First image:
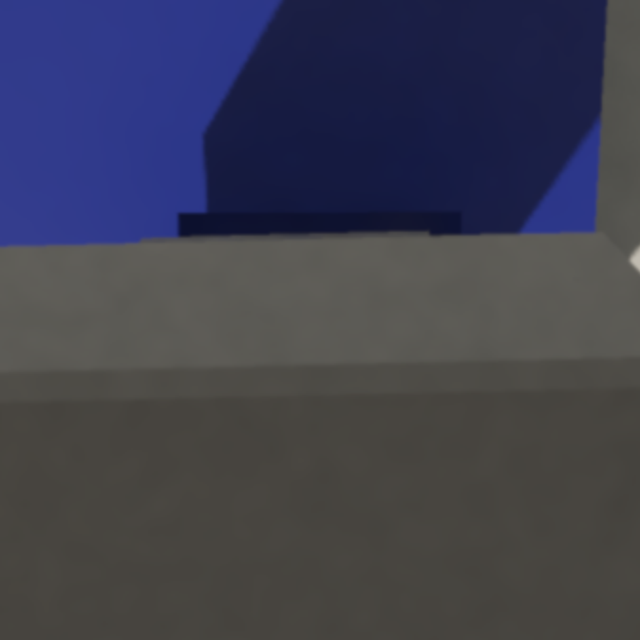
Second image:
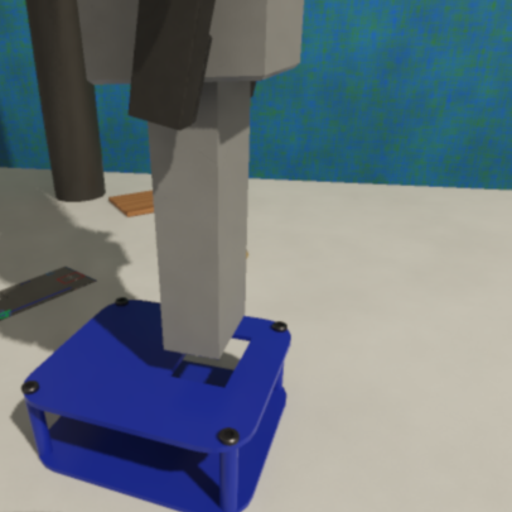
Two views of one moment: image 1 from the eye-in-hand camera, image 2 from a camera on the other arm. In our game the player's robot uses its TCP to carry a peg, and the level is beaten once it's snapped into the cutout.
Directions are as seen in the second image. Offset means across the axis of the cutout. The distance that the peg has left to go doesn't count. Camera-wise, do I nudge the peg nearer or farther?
farther
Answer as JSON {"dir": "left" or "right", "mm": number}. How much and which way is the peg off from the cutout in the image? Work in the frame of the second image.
{"dir": "left", "mm": 1.5}
